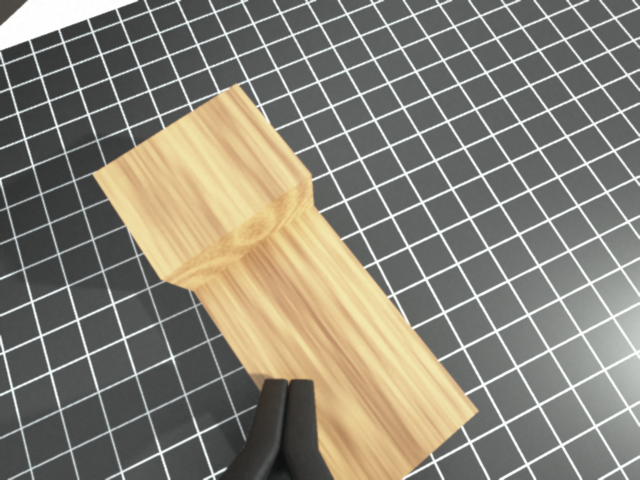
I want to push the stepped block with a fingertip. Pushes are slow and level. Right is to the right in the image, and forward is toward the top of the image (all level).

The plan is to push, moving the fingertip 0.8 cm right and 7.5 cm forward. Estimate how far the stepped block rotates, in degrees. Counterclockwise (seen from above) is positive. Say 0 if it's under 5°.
10

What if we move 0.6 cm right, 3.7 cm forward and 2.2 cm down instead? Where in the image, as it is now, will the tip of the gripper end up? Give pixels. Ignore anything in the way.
[311, 283]

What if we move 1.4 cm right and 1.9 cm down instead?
[333, 387]

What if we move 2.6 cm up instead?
[279, 412]
